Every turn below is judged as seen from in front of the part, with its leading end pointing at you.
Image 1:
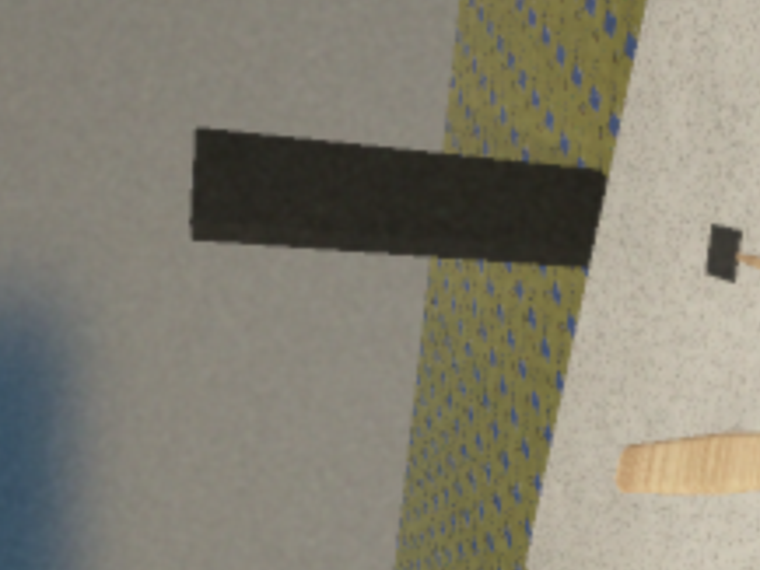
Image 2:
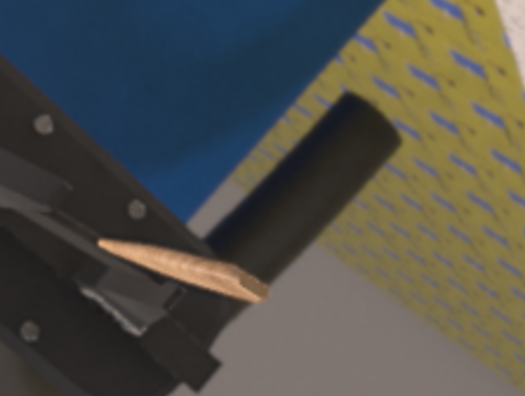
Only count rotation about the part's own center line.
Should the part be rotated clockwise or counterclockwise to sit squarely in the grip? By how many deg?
11 degrees clockwise
